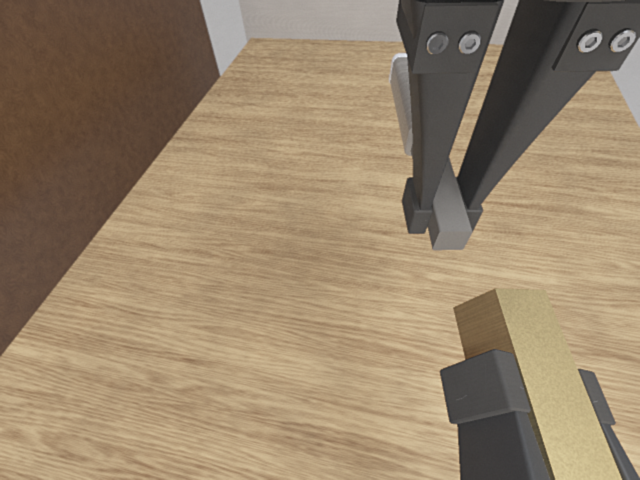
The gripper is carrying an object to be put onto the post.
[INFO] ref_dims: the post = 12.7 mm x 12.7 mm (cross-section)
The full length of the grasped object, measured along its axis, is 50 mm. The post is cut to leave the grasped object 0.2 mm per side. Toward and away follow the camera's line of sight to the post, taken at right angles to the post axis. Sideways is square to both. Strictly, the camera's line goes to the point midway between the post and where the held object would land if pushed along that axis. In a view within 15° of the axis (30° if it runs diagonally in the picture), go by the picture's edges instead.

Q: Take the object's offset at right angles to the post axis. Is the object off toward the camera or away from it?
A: toward
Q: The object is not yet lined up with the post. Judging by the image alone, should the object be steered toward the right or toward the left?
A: Toward the left
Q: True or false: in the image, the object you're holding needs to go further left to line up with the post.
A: True
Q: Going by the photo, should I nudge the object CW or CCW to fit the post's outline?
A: Nudge it 35° CCW.
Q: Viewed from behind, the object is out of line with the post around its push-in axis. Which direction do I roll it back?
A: Counterclockwise
